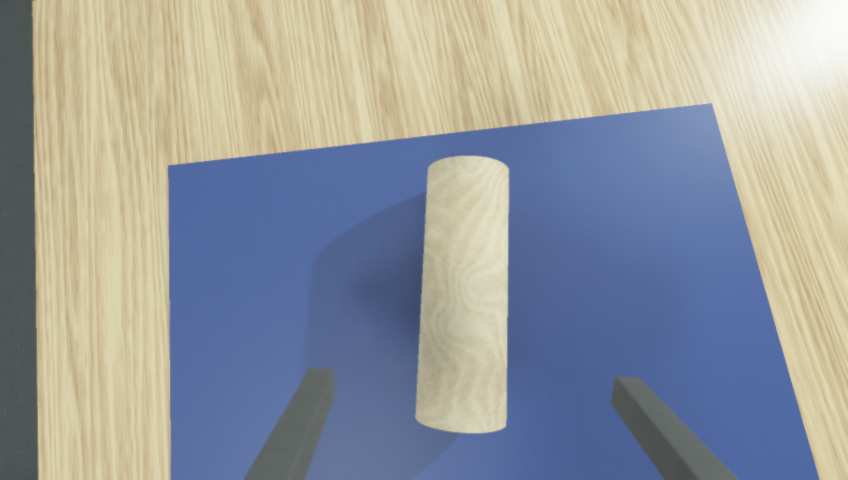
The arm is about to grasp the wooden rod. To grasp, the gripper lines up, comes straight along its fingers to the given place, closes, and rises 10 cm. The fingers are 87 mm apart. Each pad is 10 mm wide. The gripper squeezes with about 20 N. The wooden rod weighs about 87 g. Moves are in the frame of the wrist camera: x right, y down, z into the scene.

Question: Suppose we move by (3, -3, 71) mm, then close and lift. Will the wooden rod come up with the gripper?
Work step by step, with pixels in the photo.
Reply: Open fingertips: (373, 324) and (549, 329)
Their height above the table: 8 mm
Way in: clear.
The fingers overlap it by 37 mm from their tips.
Width at the pads: 39 mm
Once gripped, the pads press on it head-on.
Weight: about 87 g
Center of mass: (464, 288)
The pads can hold that.
Answer: Yes.
